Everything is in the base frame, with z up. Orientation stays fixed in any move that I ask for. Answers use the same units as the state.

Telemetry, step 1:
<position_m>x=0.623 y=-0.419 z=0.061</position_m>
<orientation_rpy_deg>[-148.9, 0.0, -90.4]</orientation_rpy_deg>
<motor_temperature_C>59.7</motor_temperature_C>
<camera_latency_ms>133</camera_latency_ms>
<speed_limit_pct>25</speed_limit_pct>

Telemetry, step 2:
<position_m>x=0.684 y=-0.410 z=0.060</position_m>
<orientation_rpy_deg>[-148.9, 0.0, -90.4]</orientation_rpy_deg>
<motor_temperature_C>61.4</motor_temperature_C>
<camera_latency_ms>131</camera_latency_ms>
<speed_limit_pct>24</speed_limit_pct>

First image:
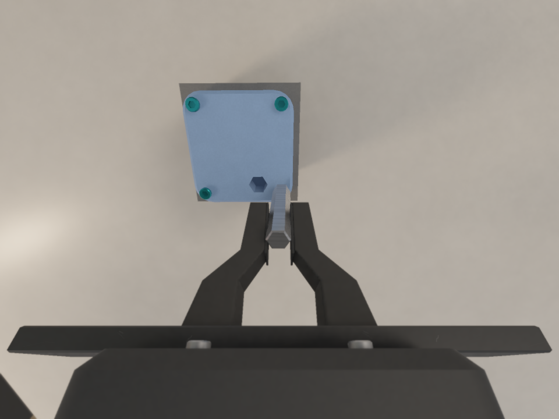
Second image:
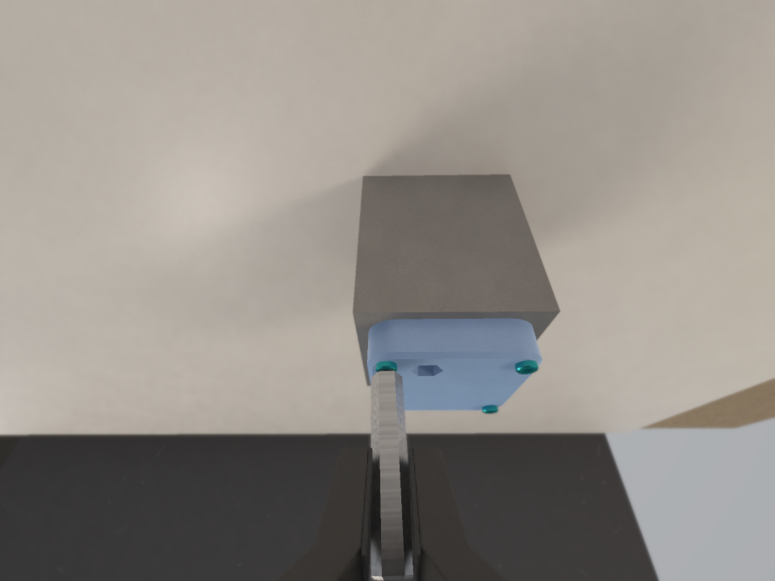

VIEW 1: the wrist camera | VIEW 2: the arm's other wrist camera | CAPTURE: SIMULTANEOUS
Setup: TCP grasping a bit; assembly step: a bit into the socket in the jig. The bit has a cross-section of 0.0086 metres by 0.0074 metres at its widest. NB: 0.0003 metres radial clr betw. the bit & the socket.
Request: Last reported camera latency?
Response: 131 ms
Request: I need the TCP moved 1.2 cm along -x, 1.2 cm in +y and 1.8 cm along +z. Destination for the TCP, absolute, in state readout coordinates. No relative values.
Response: x=0.672 y=-0.398 z=0.078
